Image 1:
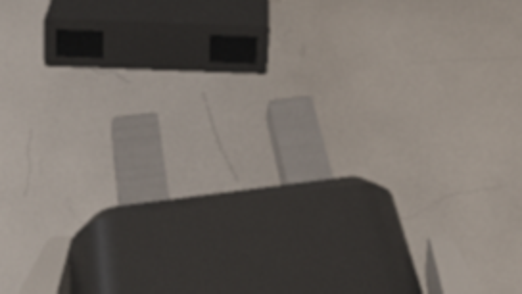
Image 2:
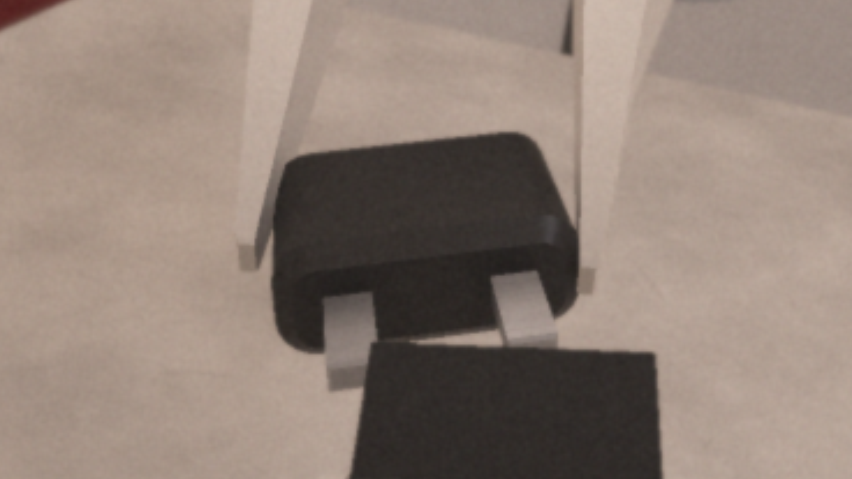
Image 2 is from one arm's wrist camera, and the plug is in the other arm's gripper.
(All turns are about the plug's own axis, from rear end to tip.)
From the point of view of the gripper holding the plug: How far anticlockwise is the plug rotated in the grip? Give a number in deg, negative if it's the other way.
-6
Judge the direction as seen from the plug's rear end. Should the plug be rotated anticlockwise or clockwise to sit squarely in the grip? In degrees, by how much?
6 degrees anticlockwise
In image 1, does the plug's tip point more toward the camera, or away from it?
away
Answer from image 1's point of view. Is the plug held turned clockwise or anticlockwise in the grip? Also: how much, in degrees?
6 degrees clockwise
